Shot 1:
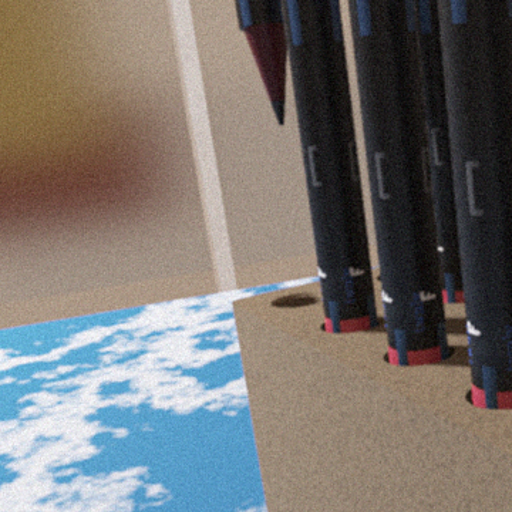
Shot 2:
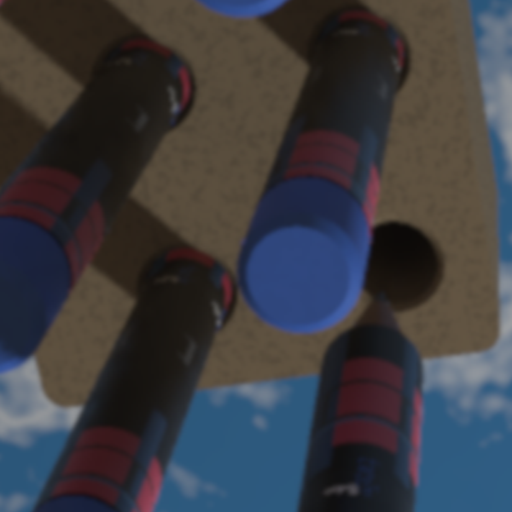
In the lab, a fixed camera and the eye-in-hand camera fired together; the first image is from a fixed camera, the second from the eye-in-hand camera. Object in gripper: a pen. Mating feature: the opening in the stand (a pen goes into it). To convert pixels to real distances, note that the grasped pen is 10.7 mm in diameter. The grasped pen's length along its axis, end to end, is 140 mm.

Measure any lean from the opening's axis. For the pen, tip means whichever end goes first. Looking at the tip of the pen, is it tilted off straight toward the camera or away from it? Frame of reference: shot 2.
Toward

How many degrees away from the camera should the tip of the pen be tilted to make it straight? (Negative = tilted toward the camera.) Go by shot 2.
6°

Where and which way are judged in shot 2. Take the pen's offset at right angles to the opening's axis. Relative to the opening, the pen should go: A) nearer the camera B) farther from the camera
B

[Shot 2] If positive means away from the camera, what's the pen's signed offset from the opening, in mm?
-7.7 mm

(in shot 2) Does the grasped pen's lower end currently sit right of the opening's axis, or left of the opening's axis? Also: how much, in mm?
Left, 1.1 mm

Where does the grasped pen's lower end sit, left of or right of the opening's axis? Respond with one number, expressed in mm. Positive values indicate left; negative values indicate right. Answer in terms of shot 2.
1.1

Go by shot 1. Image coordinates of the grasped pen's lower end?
(281, 125)

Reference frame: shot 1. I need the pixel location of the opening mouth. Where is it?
(299, 299)

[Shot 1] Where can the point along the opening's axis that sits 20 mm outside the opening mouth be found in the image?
(286, 213)

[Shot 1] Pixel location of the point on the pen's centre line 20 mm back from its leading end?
(265, 25)

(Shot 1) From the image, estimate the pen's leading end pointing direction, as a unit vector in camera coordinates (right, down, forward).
[0.13, 0.97, 0.22]

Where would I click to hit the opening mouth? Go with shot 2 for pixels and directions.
(394, 264)

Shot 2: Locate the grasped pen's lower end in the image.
(380, 296)

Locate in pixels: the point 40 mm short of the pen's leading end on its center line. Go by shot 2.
(362, 459)

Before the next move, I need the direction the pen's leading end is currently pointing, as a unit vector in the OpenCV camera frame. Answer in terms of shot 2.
[-0.07, -0.48, 0.88]

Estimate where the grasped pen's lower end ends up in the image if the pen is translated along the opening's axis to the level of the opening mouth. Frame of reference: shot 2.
(394, 206)

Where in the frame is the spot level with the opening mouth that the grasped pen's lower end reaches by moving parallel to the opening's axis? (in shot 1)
(308, 307)
